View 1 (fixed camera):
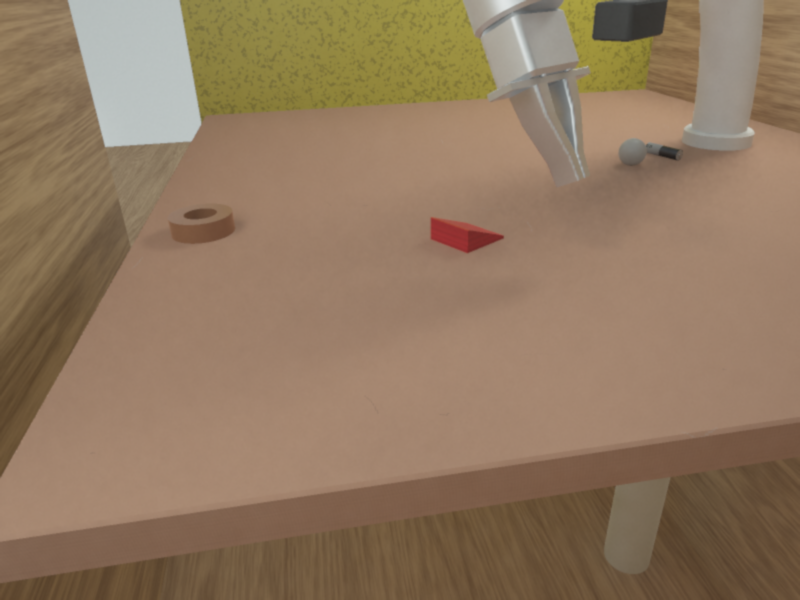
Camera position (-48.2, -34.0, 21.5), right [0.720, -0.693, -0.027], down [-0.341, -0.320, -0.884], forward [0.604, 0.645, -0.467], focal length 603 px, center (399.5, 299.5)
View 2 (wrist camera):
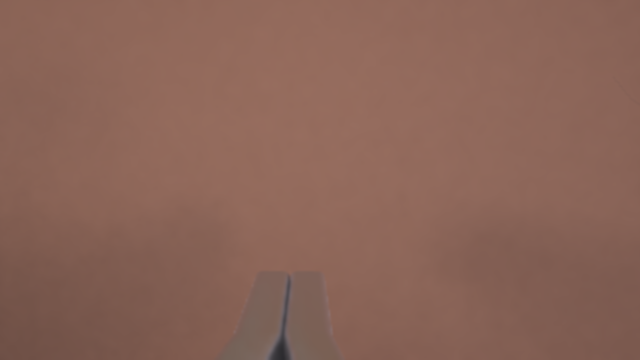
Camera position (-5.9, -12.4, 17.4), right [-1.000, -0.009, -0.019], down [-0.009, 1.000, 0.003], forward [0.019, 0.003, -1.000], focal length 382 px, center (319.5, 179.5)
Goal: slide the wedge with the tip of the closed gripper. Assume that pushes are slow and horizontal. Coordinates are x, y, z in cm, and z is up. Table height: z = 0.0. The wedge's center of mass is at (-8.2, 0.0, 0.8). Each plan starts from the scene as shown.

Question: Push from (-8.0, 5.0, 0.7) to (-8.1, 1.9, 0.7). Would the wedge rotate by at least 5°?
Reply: No.

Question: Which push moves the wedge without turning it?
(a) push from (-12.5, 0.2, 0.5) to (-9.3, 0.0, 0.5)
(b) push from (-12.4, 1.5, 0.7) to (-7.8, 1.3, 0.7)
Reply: (a)

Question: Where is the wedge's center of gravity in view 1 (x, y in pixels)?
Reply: (462, 233)

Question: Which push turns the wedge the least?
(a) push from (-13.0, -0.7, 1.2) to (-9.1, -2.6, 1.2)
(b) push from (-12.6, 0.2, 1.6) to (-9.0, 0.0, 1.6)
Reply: (b)

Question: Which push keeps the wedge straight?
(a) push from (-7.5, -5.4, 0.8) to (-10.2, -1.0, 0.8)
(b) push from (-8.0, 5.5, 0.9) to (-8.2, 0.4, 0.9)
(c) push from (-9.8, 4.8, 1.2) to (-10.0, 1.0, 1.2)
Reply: (b)
